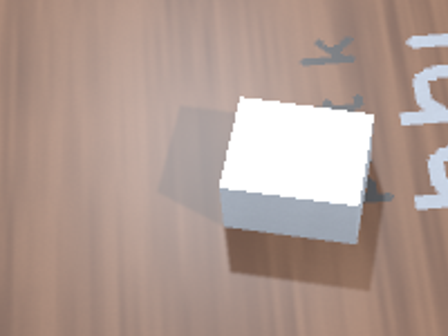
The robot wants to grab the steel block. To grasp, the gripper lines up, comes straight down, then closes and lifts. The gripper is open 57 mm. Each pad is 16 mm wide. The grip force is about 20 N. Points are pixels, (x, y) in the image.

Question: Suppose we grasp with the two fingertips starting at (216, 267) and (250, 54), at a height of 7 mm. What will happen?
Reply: It's held firmly, and lifts cleanly.
